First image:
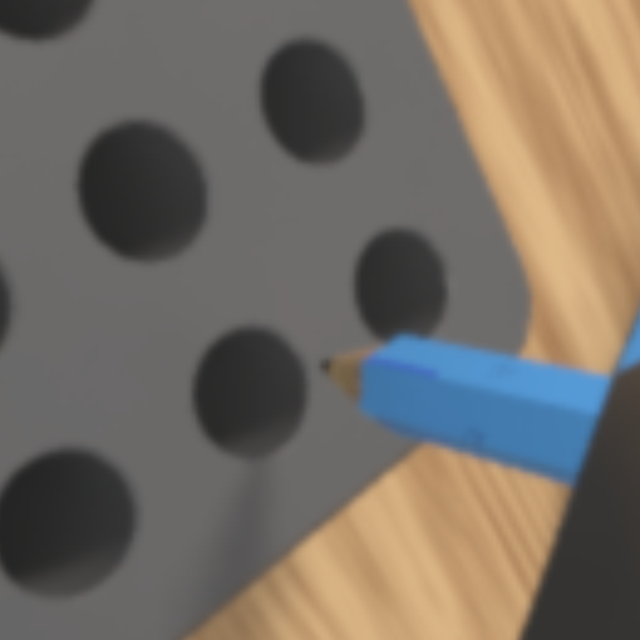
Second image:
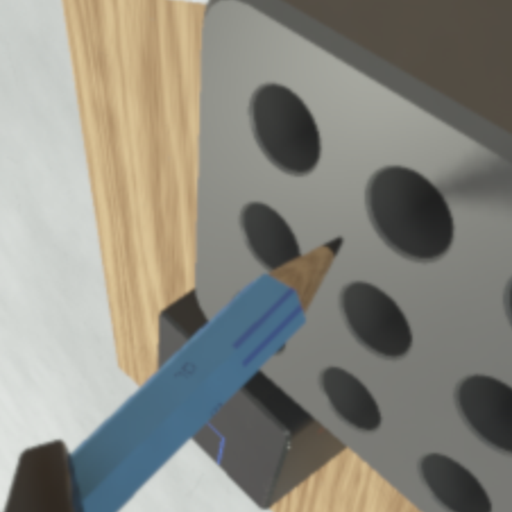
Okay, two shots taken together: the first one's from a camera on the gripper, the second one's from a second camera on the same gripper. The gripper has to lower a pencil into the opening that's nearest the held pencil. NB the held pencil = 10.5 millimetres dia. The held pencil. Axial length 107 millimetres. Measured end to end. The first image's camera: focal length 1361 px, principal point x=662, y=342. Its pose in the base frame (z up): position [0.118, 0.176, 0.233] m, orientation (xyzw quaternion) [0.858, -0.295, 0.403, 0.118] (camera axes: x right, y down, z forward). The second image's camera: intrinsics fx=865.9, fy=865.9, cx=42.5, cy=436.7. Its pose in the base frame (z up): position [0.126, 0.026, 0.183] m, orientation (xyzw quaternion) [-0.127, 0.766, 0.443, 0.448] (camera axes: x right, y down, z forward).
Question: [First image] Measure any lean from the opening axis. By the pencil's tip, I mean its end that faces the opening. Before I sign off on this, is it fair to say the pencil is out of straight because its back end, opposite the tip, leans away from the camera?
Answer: No
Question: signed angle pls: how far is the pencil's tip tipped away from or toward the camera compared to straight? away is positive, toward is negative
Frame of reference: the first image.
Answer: +7.1°
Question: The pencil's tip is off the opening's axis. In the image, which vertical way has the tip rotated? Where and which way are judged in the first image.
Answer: Up
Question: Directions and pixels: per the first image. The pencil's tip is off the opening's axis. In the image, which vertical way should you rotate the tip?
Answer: Down
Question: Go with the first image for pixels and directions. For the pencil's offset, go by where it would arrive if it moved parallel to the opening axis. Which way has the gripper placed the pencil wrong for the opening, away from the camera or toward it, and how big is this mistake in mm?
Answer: Away from the camera, 2.8 mm.
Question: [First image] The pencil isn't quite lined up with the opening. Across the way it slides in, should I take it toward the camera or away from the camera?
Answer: toward
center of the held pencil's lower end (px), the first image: x=323, y=365
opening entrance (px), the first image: x=255, y=393
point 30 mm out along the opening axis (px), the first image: x=421, y=390
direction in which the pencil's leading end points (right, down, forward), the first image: [-0.67, -0.11, 0.73]
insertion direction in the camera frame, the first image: [-0.76, 0.03, 0.65]
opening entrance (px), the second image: x=407, y=215
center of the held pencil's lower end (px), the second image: x=340, y=239
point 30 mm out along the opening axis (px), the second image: x=257, y=323
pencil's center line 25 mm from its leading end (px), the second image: x=239, y=339
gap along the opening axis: 9.5 mm
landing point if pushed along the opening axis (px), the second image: x=385, y=207
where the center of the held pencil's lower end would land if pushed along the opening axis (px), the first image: x=275, y=367
